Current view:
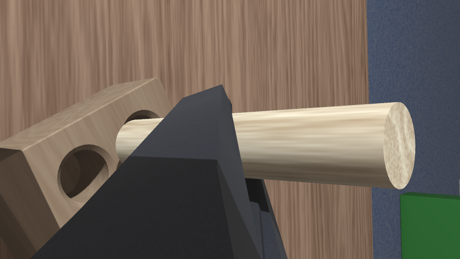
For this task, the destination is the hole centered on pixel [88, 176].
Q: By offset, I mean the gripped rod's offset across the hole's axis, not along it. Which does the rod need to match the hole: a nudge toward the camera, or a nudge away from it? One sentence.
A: It needs a nudge toward the camera.

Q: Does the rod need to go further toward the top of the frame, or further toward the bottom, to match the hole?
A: Further toward the bottom
